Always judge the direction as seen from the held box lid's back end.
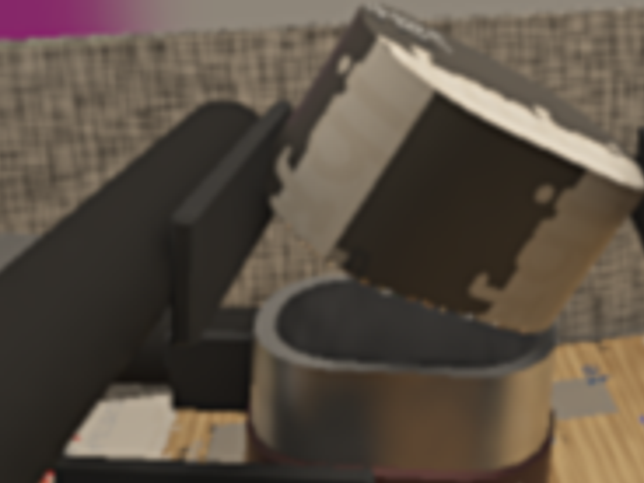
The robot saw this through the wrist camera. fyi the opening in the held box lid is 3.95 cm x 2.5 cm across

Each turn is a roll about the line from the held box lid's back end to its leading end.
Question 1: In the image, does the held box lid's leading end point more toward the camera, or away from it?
Away
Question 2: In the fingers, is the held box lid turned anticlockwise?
Yes
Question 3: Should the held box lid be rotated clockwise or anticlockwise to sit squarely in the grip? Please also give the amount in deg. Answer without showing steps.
Clockwise, 24°
